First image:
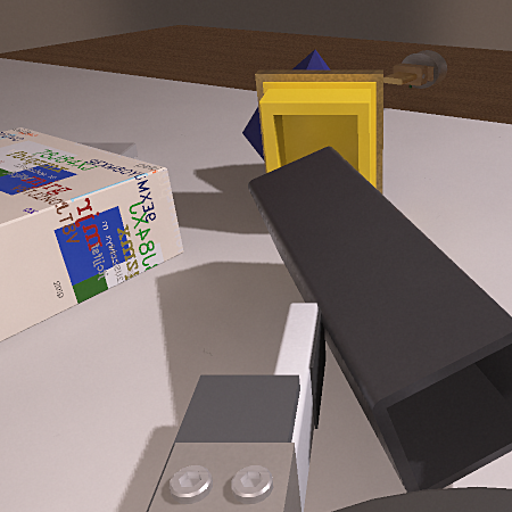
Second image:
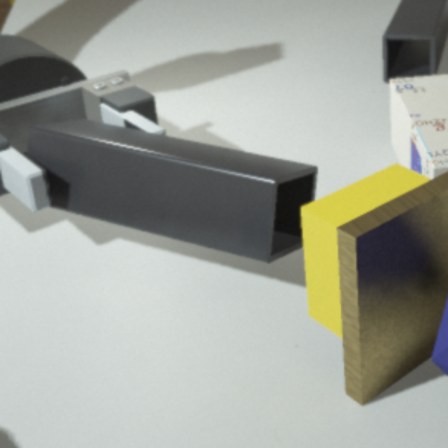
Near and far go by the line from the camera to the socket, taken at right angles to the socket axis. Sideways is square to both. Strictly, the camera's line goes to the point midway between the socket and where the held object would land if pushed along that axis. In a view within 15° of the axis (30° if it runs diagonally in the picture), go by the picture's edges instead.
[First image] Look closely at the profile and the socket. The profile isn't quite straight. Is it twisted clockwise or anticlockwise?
anticlockwise
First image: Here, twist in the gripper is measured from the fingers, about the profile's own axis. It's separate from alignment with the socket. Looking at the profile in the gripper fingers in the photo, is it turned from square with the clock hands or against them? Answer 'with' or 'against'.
against
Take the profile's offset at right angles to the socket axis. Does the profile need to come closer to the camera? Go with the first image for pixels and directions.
Yes.
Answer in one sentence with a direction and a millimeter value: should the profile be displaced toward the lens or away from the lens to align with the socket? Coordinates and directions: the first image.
It should be displaced 5.3 mm toward the lens.
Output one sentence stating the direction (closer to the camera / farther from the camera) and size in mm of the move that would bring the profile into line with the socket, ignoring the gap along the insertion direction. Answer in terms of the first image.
Move it 5.3 mm closer to the camera.
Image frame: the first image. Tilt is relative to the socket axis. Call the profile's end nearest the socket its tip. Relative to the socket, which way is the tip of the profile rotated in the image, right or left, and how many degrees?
Left, 20.2 degrees
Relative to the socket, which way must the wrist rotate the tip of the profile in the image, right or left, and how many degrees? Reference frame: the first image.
Right, 20.2 degrees
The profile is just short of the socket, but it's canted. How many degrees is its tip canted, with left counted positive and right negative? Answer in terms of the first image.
+20.2°
